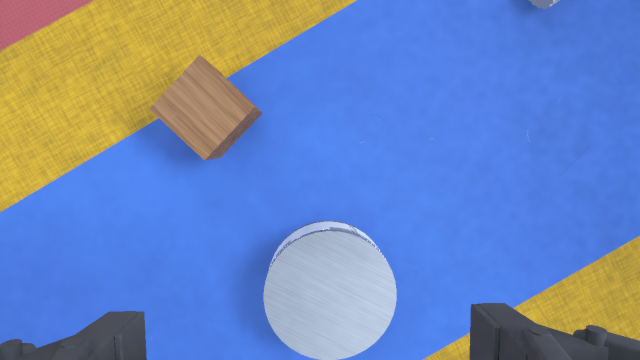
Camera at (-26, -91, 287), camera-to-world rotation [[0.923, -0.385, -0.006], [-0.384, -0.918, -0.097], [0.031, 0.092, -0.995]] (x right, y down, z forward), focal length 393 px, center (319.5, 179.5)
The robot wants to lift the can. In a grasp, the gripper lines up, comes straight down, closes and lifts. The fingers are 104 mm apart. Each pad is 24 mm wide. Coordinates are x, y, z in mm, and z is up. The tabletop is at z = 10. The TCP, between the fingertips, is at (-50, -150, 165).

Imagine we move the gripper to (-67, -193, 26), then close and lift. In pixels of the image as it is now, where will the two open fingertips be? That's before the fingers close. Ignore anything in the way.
(233, 306) and (385, 303)

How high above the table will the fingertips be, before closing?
16 mm

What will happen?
A finger hits the can on the way in.

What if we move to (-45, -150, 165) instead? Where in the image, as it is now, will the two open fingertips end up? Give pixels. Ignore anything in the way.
(159, 340) and (482, 333)

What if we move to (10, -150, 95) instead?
(314, 227) and (521, 224)
